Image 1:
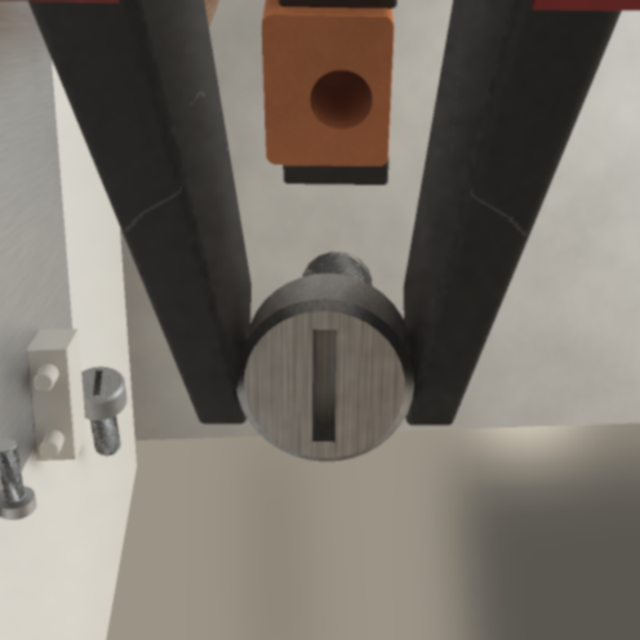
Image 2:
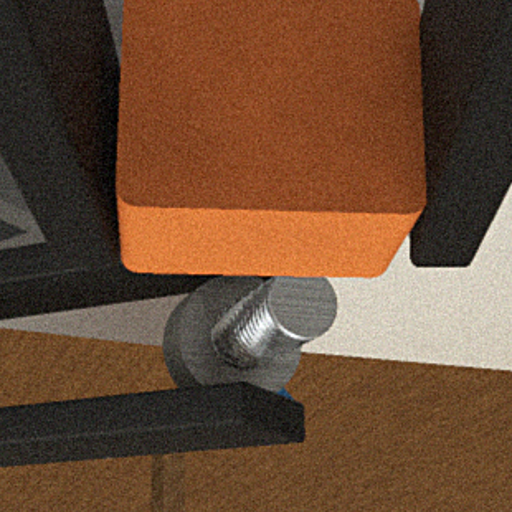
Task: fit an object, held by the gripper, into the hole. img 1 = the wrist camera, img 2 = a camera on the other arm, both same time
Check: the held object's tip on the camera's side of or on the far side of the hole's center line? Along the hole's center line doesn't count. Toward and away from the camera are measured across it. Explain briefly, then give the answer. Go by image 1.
Image 1: tip at (336, 284), hole at (341, 100)
Image 2: tip at (304, 302), hole at (266, 195)
Let g be the gap along the axis, d the offset away from image 1's camera, and s the offset to the right in image 1
s ≈ -0.9 mm
In image 1 it looks 29.3 mm out along the axis: 0.4 g + 0.92 d = 29.3
In image 2 it looks 14.6 mm out along the axis: 0.35 g - 0.2 d + 0.92 s = 14.6
Solving: g = 49.9 mm, d = 10.2 mm
Answer: Far side

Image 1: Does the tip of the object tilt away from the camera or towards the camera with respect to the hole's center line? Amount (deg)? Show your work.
If it were straight, the object would be seen about 33° from end-on
It's seen about 18° from end-on
Its rear end leans 33 - 18 = 15° towards the camera, so its tip points away from the camera
Answer: 15° away

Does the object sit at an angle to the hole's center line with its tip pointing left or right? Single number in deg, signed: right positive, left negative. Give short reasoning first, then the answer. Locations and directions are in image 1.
Tip at (336, 284)
30 mm back along its center line: (328, 353)
If it were straight, that would be at (336, 402)
The difference has a component of 7.8 px left
At about 7.2 px/mm, that's 7.8 / 7.2 = 1.1 mm
Its rear end leans asin(1.1 / 30) = 2° that way, so its tip points right
Answer: 2

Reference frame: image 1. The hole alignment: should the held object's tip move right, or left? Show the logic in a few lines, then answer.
Tip at (336, 284), hole at (341, 100)
Gap along the axis ≈ 50.4 mm
Pushed straight in, it lands at (336, 147)
Its miss has a component of 4.4 px left
Scale that way ≈ 5.01 px/mm
Offset = 4.4 / 5.01 = 0.9 mm
Answer: Right

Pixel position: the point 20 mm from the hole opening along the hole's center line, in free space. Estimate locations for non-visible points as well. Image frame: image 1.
(341, 145)

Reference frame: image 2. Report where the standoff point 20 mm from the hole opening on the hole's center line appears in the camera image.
(253, 246)

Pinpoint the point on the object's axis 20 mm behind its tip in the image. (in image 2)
(260, 326)

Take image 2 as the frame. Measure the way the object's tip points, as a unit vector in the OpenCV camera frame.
[0.34, -0.28, -0.90]

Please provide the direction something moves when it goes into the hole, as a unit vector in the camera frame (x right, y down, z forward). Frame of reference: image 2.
[0.08, -0.34, -0.94]

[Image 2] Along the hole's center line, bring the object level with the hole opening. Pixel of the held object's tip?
(351, 192)
